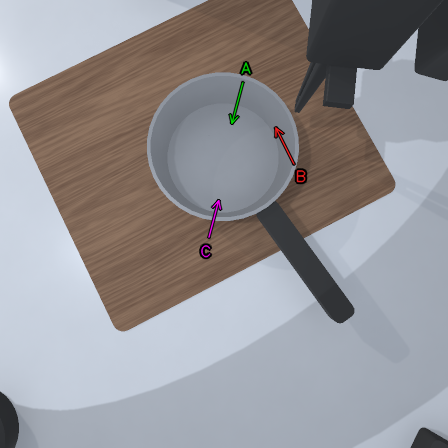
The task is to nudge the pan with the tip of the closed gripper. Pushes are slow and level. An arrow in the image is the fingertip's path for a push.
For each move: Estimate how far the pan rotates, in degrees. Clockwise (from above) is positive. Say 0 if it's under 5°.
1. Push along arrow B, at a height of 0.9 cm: -19
